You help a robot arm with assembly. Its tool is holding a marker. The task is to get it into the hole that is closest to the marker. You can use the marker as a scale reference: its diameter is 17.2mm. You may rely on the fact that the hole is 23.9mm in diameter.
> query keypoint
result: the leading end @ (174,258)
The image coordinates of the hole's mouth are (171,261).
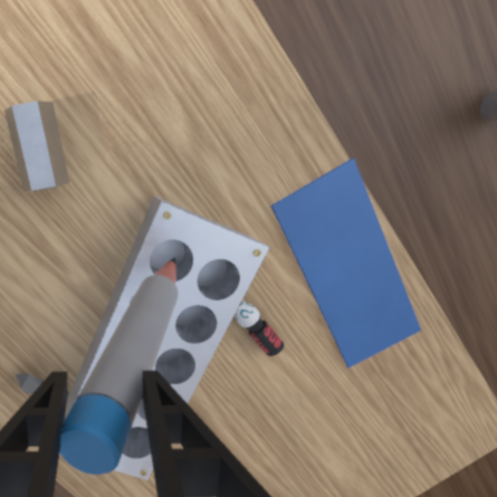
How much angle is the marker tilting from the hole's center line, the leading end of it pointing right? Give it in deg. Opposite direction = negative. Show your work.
Leading end at (174,258)
50 mm back along its center line: (152,306)
If it were straight, that would be at (195,289)
The difference has a component of 40.7 px left
At about 2.46 px/mm, that's 40.7 / 2.46 = 16.5 mm
Its rear end leans asin(16.5 / 50) = 19° that way, so its leading end points right
So: 19

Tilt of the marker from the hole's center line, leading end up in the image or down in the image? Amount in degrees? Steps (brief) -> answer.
Leading end at (174,258)
50 mm back along its center line: (152,306)
If it were straight, that would be at (195,289)
The difference has a component of 19.2 px down in the image
At about 2.33 px/mm, that's 19.2 / 2.33 = 8.2 mm
Its rear end leans asin(8.2 / 50) = 9° that way, so its leading end points up in the image
So: up, 9°

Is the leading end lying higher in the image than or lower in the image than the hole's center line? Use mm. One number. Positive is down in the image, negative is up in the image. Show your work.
Leading end at (174,258), hole at (171,261)
Gap along the axis ≈ 7.7 mm
Pushed straight in, it lands at (171,255)
Its miss has a component of 5.8 px up in the image
Scale that way ≈ 1.81 px/mm
Offset = 5.8 / 1.81 = 3.2 mm
So: -3.2

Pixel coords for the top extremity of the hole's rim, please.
(172,239)

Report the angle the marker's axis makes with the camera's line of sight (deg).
25°

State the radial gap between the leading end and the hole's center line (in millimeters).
3.2 mm
